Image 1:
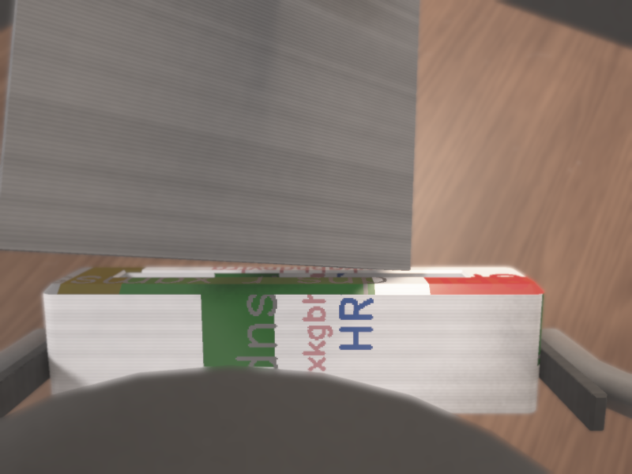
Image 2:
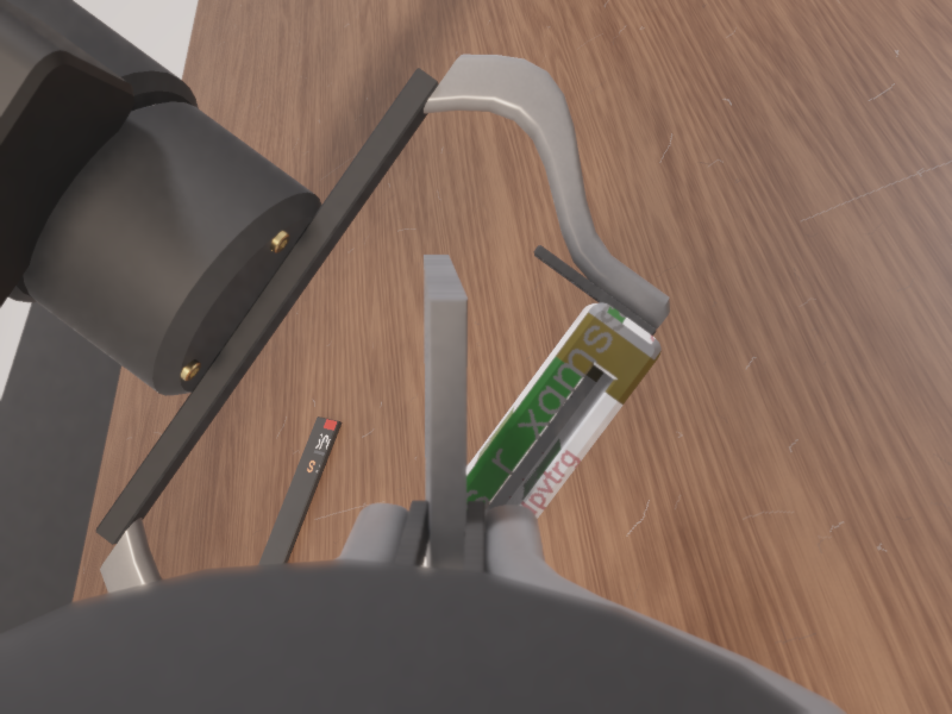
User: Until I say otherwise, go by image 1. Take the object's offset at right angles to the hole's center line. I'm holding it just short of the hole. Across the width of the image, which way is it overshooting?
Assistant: To the left.
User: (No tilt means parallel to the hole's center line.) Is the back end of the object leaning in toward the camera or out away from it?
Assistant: away
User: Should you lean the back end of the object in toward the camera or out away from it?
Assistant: toward
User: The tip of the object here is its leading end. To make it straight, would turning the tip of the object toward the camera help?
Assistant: No
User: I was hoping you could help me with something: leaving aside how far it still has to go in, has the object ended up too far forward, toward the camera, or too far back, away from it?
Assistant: forward
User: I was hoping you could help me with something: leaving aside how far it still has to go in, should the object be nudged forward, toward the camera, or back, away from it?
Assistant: back
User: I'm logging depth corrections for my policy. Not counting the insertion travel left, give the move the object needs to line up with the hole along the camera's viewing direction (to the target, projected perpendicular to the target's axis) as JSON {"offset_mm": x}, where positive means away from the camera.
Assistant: {"offset_mm": 20.6}
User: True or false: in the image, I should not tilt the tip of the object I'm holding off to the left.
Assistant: True
